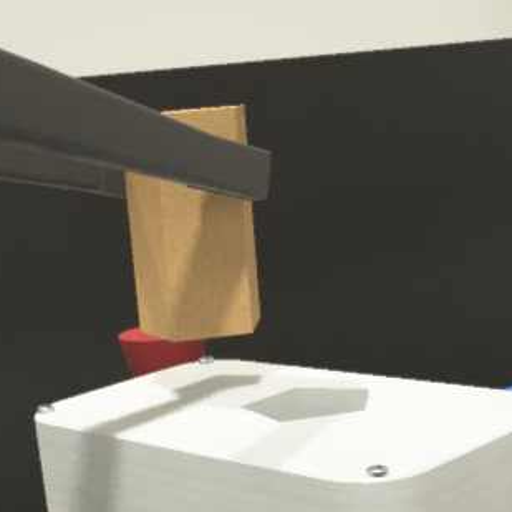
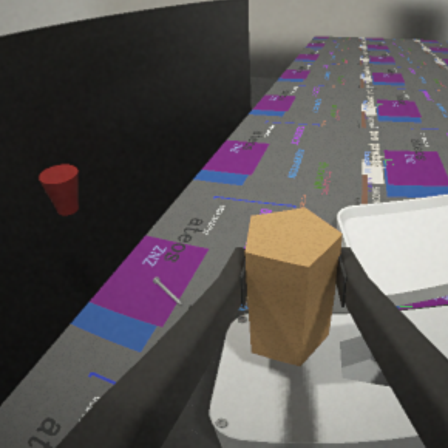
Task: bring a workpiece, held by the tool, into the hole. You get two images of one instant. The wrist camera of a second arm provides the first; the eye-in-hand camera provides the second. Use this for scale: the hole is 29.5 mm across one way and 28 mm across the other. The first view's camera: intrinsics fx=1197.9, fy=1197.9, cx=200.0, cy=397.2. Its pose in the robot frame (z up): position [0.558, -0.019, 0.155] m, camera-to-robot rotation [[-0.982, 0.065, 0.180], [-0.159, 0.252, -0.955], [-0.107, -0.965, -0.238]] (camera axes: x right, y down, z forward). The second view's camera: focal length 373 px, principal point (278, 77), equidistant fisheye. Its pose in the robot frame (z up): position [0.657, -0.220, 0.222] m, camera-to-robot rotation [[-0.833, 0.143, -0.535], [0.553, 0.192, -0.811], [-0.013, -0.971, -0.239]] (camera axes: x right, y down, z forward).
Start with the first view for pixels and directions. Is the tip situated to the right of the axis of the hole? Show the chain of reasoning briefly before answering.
Tip at (204, 327), hole at (309, 402)
Gap along the axis ≈ 14.1 mm
Pushed straight in, it lands at (210, 385)
Its miss has a component of 96.8 px to the left
Scale that way ≈ 4.39 px/mm
Offset = 96.8 / 4.39 = 22.1 mm
=> no

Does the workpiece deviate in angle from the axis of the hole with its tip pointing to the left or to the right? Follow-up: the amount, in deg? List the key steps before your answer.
Tip at (204, 327)
30 mm back along its center line: (192, 199)
If it were straight, that would be at (190, 200)
The difference has a component of 2.7 px to the right
At about 4.35 px/mm, that's 2.7 / 4.35 = 0.6 mm
Its back end leans asin(0.6 / 30) = 1° that way, so its tip points to the left
=> 1° left

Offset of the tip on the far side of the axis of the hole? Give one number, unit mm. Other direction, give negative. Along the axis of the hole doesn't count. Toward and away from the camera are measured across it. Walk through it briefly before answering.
The first view: tip at (204, 327), hole at (309, 402)
The second view: tip at (287, 335), hole at (372, 357)
Let g be the gap along the axis, d the offset away from the first view's camera, and s the offset to the right in the first view
s ≈ -22.0 mm
In the first view it looks 19.8 mm out along the axis: 0.97 g + 0.25 d + 0.01 s = 19.8
In the second view it looks -32.3 mm across the axis (right is positive): -0.9 d + 0.44 s = -32.3
Solving: g = 14.2 mm, d = 25.1 mm
=> 25.1

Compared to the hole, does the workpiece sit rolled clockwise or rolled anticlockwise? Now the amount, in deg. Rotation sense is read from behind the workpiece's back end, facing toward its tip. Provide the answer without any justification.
2° anticlockwise
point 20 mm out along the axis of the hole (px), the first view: (301, 312)
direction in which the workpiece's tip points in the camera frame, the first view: [0.09, 0.97, 0.25]
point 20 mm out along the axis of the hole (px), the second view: (380, 328)
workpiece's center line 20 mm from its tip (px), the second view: (288, 301)
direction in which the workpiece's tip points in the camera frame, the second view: [-0.01, 0.97, 0.23]
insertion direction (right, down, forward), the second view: [0.01, 0.97, 0.24]
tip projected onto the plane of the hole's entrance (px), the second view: (287, 355)

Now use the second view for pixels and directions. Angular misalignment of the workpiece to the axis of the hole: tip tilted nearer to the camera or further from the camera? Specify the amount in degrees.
1° nearer

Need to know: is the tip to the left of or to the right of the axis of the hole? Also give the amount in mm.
33.4 mm left

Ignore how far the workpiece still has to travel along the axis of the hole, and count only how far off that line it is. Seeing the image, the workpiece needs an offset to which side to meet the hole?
The right
